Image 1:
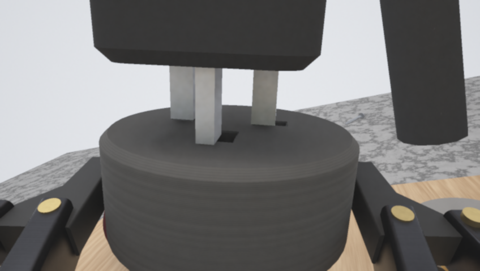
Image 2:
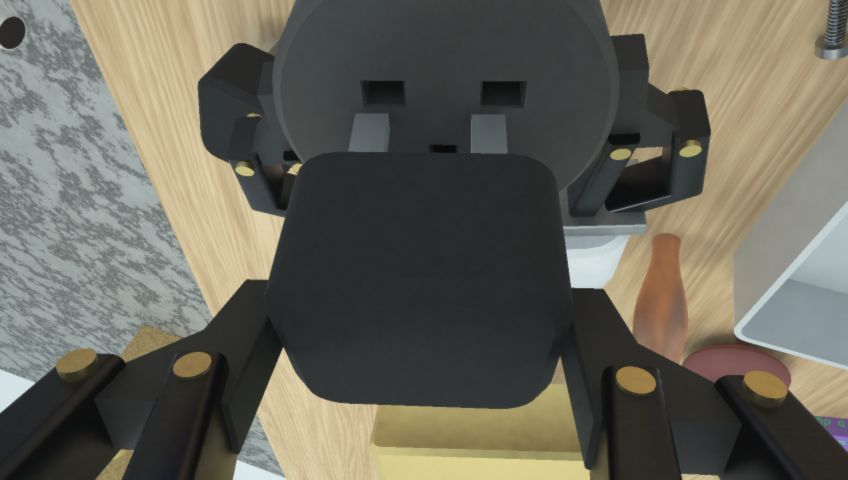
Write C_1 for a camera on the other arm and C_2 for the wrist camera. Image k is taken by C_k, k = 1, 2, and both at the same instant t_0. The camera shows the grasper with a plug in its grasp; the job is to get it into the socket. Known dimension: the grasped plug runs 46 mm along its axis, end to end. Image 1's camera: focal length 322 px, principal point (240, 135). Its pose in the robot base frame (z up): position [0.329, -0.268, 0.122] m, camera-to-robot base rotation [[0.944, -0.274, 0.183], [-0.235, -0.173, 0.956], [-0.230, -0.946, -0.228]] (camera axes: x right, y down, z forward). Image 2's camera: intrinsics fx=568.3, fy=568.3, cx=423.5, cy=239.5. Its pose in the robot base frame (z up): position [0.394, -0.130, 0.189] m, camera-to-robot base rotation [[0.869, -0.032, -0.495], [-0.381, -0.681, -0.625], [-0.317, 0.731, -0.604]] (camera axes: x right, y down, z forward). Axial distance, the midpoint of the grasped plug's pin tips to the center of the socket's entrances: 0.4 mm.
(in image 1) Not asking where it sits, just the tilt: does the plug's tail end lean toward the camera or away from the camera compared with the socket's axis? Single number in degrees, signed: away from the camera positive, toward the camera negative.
-1
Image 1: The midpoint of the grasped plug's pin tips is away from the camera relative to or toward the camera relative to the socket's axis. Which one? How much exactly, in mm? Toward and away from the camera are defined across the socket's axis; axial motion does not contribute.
toward, 5 mm
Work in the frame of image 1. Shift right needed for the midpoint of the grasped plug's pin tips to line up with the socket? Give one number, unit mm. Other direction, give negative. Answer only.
3
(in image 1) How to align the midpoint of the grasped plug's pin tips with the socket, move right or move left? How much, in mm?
right, 3 mm
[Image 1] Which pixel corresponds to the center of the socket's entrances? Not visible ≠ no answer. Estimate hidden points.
(229, 128)
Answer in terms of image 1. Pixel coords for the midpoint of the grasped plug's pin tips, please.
(215, 131)
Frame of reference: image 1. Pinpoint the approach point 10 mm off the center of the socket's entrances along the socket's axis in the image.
(230, 90)
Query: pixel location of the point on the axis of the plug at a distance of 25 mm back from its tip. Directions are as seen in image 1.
(217, 24)
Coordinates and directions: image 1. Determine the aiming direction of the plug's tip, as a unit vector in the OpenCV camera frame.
[-0.03, 0.96, 0.29]
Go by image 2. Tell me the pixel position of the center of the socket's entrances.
(443, 134)
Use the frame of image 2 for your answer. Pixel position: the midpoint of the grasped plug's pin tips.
(431, 157)
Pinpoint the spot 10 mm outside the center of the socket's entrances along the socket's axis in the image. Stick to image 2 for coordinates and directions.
(441, 169)
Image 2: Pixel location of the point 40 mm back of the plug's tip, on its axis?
(420, 327)
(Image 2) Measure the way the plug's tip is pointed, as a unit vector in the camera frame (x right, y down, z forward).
[0.05, -0.78, 0.62]
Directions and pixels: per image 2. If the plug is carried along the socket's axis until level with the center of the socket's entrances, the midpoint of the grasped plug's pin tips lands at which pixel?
(431, 155)
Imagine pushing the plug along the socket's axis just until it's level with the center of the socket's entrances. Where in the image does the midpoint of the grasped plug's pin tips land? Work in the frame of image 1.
(215, 133)
